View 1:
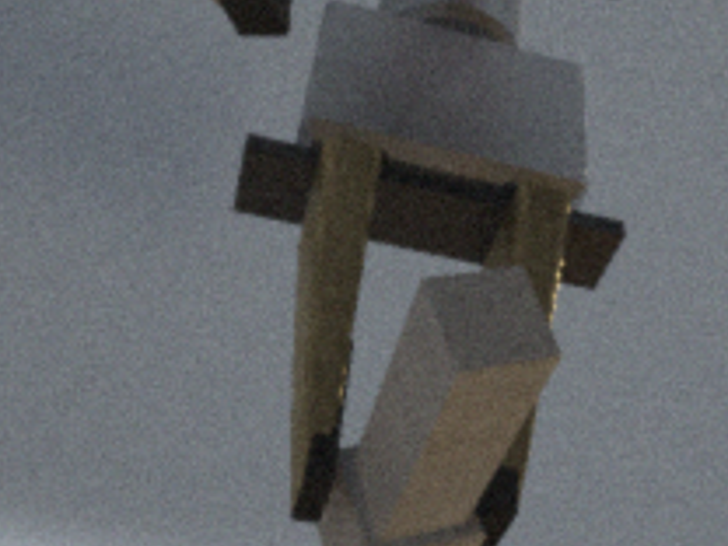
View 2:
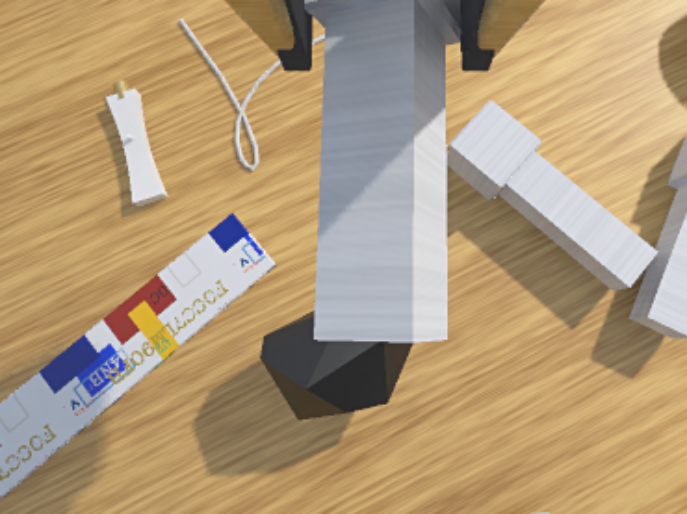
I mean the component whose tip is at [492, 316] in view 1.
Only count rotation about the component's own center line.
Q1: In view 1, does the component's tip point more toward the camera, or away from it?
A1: toward

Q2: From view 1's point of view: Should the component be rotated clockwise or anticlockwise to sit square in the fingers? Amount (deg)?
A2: 23 degrees clockwise
